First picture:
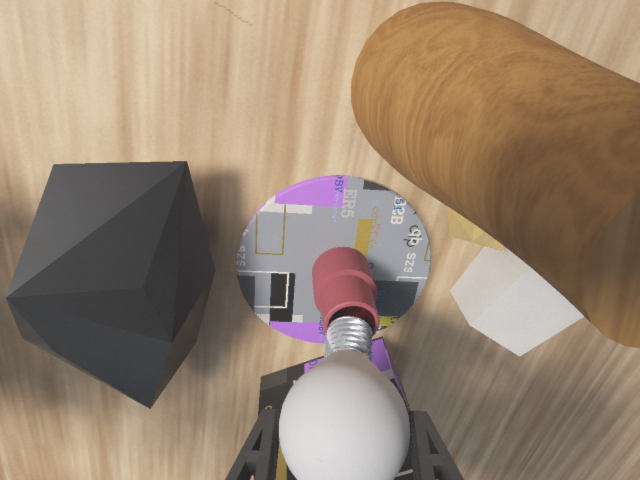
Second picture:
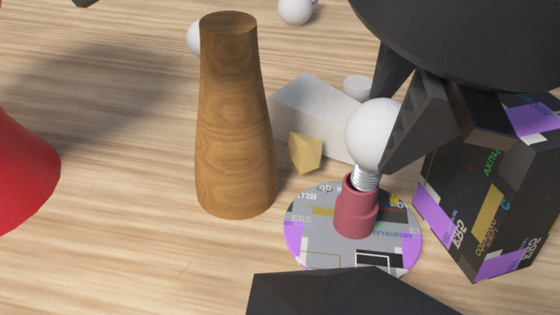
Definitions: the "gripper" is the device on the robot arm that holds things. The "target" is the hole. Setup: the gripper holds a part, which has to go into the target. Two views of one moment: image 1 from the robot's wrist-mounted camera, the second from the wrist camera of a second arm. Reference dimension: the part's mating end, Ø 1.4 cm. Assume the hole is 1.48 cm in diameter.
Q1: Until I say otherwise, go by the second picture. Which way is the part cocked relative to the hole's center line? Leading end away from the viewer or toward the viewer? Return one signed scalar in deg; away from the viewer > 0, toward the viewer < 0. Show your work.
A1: Leading end at [364, 180]
30 mm back along its center line: [380, 138]
If it were straight, that would be at [373, 130]
The difference has a component of 6.0 px toward the viewer
At about 1.37 px/mm, that's 6.0 / 1.37 = 4.4 mm
Its back end leans asin(4.4 / 30) = 8° that way, so its leading end points away from the viewer
So: 8
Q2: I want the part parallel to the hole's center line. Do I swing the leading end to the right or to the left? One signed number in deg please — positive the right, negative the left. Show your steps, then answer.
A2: Leading end at [364, 180]
30 mm back along its center line: [380, 138]
If it were straight, that would be at [373, 130]
The difference has a component of 7.7 px to the right
At about 2.35 px/mm, that's 7.7 / 2.35 = 3.3 mm
Its back end leans asin(3.3 / 30) = 6° that way, so its leading end points to the left
So: 6
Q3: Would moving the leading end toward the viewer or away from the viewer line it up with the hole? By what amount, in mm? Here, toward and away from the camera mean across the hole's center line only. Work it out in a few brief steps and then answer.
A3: The second picture: leading end at [364, 180], hole at [361, 181]
The first picture: leading end at [349, 331], hole at [351, 325]
Let g be the gap along the axis, d the offset away from the second picture's camera, and s the offset to the right in the second picture
s ≈ 1.5 mm
In the second picture it looks 0.7 mm out along the axis: 0.74 g + 0.67 d = 0.7
In the first picture it looks -1.0 mm across the axis (right is positive): 0.92 d - 0.4 s = -1.0
Solving: g = 1.3 mm, d = -0.4 mm
So: away, 0.4 mm
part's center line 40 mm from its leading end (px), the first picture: [342, 457]
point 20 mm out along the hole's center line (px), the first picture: [361, 373]
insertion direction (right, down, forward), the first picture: [-0.07, -0.49, 0.87]
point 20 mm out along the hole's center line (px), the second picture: [366, 149]
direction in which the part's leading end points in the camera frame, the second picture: [-0.09, 0.64, 0.77]
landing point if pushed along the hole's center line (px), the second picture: [364, 182]
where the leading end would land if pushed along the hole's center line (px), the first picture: [349, 328]
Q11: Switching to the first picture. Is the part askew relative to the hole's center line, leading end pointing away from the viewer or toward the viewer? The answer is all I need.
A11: toward
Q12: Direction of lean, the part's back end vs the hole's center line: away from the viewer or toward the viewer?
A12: away
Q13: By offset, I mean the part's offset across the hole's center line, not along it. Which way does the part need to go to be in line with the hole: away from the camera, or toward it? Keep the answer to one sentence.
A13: It needs to go toward the camera.
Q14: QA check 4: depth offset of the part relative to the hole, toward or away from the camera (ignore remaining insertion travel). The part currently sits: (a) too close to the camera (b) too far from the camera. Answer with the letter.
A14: b
